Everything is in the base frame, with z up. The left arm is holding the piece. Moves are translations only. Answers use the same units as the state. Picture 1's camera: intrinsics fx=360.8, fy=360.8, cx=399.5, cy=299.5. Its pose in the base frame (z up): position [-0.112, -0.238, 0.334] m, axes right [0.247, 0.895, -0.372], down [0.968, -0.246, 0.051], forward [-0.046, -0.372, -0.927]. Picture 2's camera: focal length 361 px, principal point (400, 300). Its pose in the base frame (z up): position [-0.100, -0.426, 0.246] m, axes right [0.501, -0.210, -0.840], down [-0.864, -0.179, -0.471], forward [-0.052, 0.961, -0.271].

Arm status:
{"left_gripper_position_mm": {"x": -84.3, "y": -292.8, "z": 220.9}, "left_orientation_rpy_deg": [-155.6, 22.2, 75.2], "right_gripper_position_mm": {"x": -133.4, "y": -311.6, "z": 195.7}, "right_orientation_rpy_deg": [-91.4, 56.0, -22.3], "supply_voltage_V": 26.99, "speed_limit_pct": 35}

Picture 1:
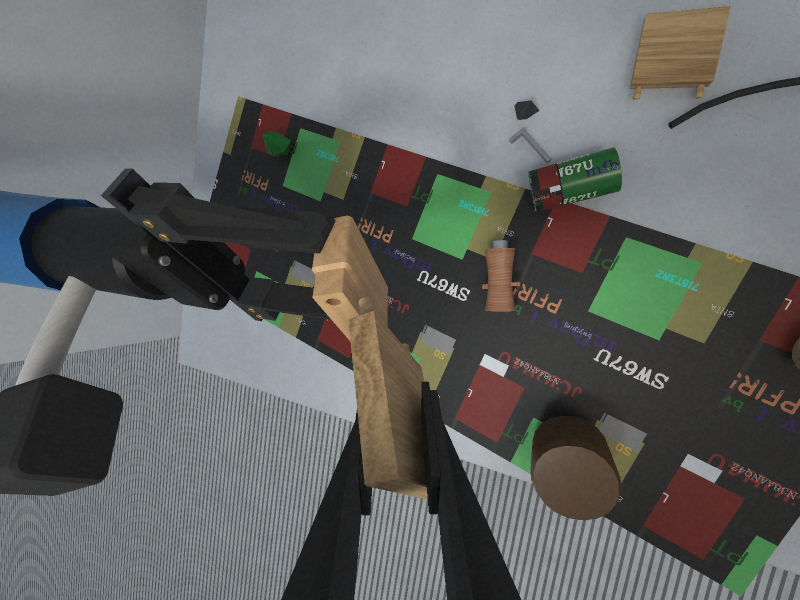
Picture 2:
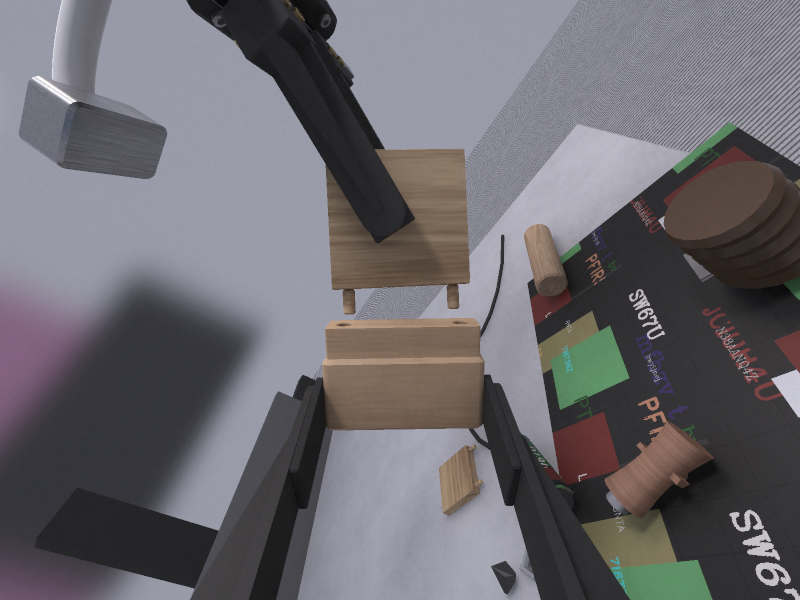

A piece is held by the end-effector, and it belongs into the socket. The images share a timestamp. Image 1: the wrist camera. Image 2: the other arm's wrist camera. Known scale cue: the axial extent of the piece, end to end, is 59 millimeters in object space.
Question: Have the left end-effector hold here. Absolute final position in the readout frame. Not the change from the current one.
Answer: {"x": -84.3, "y": -292.8, "z": 220.9}
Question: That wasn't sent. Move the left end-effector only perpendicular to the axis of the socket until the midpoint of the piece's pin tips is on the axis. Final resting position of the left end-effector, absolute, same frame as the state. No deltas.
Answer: {"x": -85.9, "y": -306.3, "z": 223.4}
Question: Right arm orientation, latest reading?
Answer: [-91.4, 56.0, -22.3]
